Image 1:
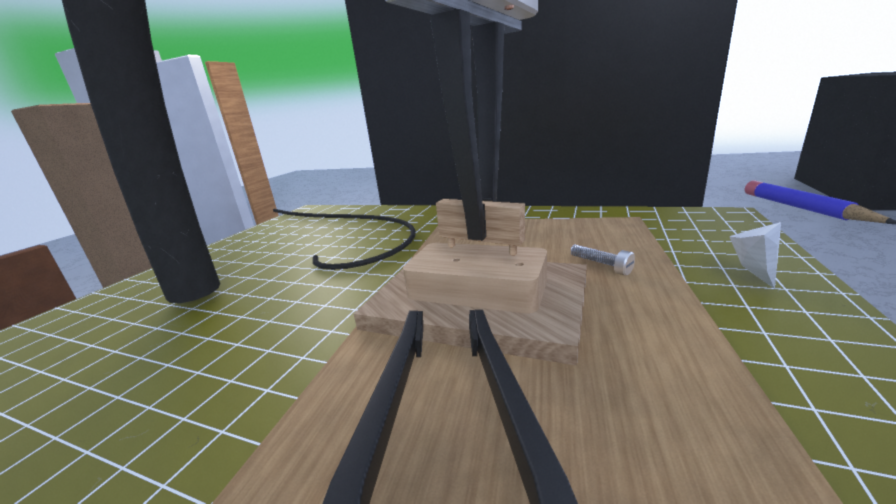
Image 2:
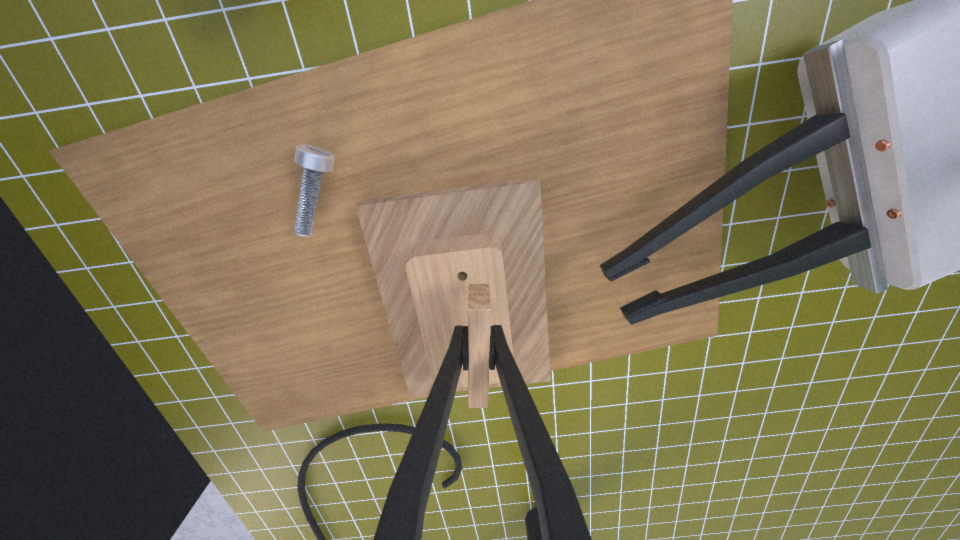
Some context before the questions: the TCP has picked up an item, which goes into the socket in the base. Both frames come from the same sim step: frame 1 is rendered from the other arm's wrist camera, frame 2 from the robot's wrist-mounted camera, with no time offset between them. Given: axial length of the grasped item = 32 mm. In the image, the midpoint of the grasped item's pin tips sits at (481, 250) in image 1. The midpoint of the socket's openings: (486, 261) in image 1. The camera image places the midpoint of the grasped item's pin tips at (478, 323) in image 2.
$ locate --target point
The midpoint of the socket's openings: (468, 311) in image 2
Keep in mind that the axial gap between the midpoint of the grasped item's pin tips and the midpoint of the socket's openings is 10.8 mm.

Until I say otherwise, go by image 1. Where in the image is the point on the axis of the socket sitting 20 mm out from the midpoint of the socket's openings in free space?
(485, 234)

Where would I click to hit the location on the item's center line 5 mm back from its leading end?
(480, 243)

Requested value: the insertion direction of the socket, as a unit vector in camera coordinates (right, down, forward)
[0.10, 0.92, 0.38]

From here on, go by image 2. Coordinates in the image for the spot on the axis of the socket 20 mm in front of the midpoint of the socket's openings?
(467, 331)

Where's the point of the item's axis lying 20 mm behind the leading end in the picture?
(478, 346)

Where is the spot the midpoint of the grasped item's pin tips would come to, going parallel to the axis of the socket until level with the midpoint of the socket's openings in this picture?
(477, 312)

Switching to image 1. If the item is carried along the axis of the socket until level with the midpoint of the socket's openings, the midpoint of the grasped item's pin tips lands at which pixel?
(482, 264)

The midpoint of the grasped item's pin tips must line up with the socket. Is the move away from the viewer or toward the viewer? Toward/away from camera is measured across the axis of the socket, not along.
Away

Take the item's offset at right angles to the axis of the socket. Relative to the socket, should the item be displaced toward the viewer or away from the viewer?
Away from the viewer

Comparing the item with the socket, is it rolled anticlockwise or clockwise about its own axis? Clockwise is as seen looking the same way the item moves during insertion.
Clockwise

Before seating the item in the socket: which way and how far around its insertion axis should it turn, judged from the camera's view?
counterclockwise 8°

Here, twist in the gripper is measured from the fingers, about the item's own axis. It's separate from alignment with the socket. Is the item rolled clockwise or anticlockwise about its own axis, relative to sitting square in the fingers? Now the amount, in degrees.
1° clockwise

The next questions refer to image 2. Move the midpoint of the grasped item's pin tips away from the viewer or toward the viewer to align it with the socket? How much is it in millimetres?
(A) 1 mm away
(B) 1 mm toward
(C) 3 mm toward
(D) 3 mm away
B

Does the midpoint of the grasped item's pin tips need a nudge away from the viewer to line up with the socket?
No

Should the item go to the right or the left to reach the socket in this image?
The left

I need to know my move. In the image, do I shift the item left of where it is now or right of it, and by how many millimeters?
Left of it, 6 mm
